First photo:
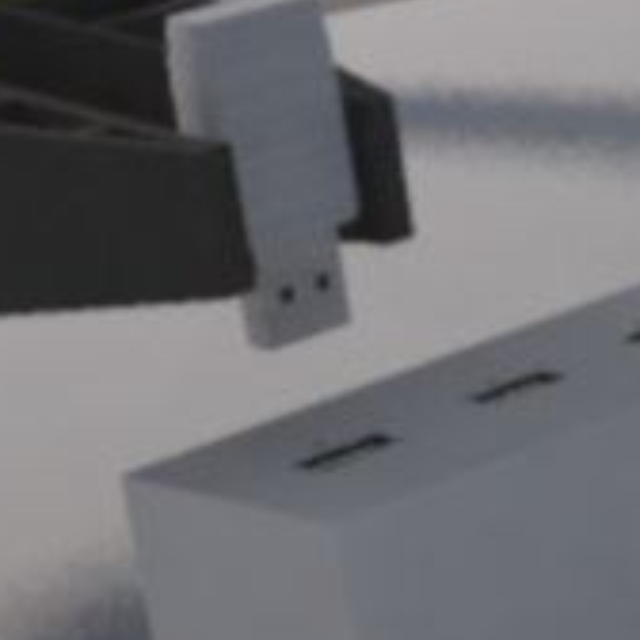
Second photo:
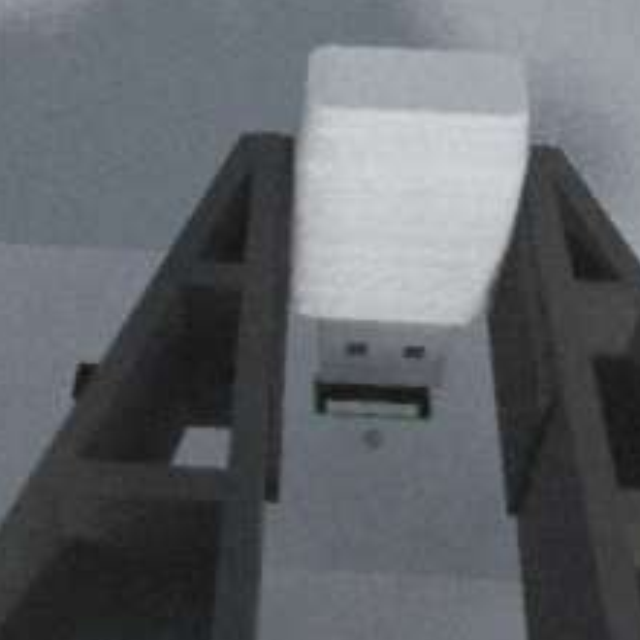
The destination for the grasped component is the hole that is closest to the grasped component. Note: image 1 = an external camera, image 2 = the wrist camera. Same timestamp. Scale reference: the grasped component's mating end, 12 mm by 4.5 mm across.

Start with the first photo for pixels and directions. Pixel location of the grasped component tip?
(300, 335)
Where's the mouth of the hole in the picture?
(348, 452)
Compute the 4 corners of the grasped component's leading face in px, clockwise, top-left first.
(247, 347), (328, 318), (353, 323), (272, 352)
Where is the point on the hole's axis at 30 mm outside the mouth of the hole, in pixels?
(303, 195)
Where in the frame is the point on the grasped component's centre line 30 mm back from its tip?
(254, 72)
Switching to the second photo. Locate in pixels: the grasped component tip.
(380, 366)
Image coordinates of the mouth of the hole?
(372, 396)
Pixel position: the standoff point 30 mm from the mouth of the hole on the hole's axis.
(396, 208)
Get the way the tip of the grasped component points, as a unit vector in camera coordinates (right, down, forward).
[-0.02, 0.75, 0.66]
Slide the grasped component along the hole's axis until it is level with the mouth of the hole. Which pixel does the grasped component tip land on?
(370, 441)
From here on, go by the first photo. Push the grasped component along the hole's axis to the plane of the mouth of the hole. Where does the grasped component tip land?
(320, 445)
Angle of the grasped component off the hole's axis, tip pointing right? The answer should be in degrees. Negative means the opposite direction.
0
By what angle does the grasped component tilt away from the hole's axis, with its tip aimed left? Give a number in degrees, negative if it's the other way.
0
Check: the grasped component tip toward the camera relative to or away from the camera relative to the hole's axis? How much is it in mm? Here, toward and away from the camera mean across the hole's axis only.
away, 4.5 mm
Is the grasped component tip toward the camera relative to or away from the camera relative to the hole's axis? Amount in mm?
away, 4.5 mm
